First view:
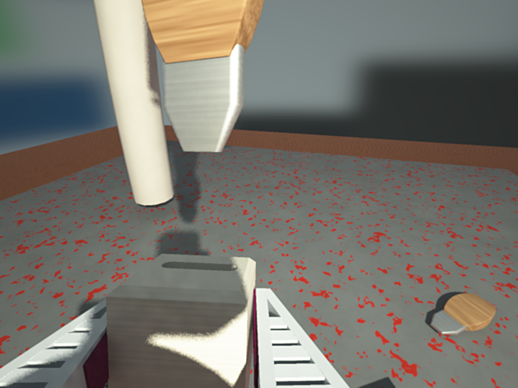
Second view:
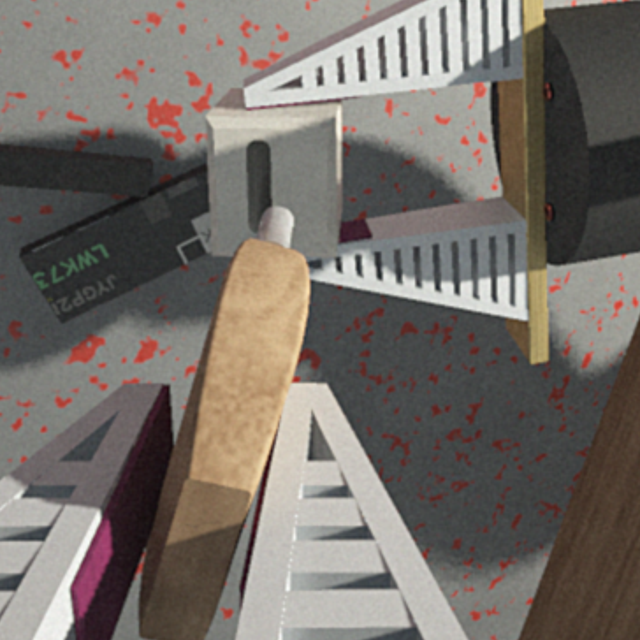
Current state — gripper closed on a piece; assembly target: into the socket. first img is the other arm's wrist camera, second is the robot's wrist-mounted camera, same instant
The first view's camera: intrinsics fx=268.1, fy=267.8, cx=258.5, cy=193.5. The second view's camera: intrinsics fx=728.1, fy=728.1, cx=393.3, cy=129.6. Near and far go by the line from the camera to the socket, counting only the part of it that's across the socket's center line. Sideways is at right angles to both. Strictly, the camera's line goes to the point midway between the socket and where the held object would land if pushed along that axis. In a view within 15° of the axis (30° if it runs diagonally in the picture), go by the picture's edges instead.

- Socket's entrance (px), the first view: [199, 266]
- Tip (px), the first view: [202, 151]
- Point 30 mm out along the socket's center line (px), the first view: [200, 174]
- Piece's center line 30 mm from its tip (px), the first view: [201, 40]
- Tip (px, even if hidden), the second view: [269, 239]
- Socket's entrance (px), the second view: [259, 188]
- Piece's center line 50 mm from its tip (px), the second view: [233, 394]
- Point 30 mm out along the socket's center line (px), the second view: [237, 237]
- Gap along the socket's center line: 36.8 mm
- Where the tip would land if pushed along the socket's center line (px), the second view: [290, 178]
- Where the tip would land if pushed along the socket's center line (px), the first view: [201, 275]
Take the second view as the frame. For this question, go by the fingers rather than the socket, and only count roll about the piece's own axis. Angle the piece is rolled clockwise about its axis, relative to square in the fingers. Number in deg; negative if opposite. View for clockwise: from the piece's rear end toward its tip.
17
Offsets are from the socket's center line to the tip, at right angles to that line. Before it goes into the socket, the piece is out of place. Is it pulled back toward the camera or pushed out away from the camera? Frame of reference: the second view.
Pulled back
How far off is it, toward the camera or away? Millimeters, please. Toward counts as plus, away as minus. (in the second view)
+5.1 mm
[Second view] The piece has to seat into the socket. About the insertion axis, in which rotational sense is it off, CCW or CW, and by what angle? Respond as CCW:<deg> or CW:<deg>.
CW:17
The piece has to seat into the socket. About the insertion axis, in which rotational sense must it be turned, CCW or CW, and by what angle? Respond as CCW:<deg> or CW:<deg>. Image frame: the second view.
CCW:17
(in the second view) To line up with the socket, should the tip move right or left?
Left
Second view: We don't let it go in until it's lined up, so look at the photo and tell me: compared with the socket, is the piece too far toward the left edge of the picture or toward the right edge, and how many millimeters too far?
Toward the right edge, 6.2 mm
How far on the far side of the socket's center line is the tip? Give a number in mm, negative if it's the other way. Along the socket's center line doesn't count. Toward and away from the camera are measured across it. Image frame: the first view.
-8.0
